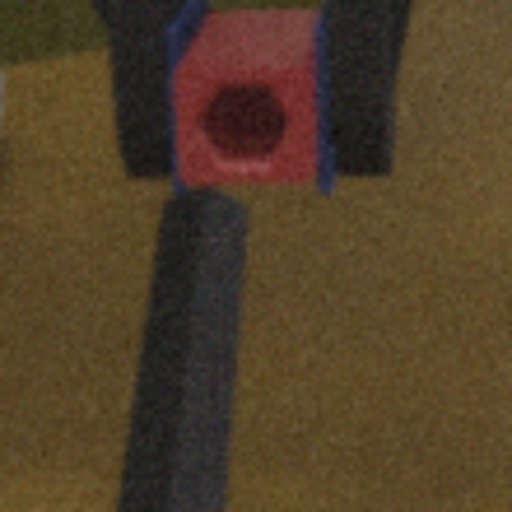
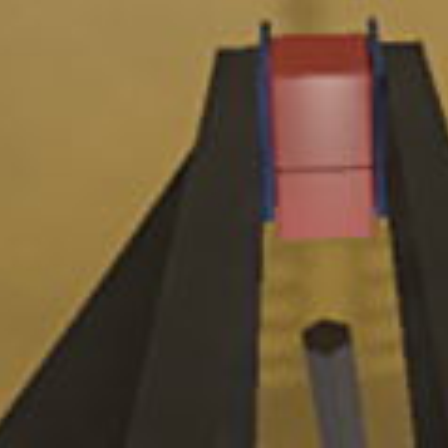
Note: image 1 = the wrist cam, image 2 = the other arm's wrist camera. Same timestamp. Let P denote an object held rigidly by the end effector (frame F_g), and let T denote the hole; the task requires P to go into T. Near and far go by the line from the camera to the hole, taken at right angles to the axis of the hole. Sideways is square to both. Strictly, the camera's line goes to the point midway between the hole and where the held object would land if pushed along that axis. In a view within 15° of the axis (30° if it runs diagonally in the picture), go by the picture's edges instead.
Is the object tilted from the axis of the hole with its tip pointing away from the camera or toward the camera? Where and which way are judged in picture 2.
toward

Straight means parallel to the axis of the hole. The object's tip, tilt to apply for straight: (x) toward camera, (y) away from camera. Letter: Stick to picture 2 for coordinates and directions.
y

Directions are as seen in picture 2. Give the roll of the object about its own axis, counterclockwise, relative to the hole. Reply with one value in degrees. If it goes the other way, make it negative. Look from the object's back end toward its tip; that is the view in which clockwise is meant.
+23

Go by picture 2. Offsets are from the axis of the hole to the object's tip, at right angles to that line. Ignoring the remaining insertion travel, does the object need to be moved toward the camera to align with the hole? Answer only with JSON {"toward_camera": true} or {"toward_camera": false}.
{"toward_camera": true}

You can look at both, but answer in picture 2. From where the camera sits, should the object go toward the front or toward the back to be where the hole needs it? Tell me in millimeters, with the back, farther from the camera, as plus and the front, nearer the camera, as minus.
-1.6 mm
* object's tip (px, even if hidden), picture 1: (205, 223)
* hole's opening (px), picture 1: (243, 126)
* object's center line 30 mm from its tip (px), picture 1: (179, 441)
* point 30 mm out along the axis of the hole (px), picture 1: (200, 229)
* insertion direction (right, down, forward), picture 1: [-0.01, -0.28, 0.96]
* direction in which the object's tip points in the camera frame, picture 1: [-0.07, -0.47, 0.88]
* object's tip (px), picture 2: (326, 336)
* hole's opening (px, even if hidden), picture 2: (325, 213)
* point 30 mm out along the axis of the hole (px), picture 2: (332, 376)
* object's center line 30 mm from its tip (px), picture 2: (343, 439)
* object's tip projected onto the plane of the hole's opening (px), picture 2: (321, 206)
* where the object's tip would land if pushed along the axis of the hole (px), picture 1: (238, 143)
